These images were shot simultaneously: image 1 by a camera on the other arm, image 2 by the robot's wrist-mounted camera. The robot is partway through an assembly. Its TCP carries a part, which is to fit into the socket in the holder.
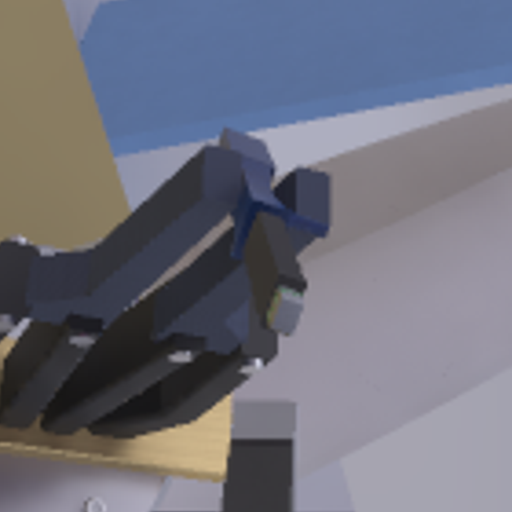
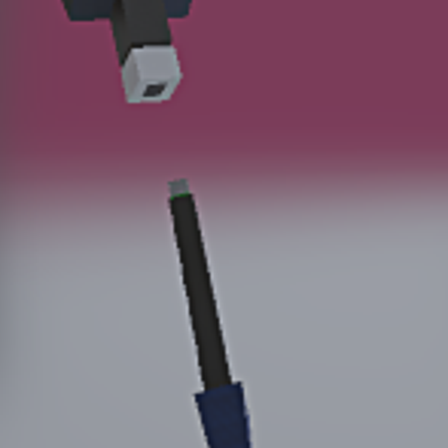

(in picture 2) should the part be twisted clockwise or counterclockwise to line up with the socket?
clockwise
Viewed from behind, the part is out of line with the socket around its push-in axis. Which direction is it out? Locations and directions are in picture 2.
Counterclockwise
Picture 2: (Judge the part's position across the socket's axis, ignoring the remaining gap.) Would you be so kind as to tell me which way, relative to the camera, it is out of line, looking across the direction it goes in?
Away from the camera
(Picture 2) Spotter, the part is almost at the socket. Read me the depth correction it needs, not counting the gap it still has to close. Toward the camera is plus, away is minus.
+3.1 mm
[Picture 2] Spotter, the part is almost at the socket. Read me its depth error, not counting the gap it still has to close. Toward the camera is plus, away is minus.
-3.1 mm
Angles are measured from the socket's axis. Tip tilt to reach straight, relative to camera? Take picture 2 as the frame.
21° toward the camera.
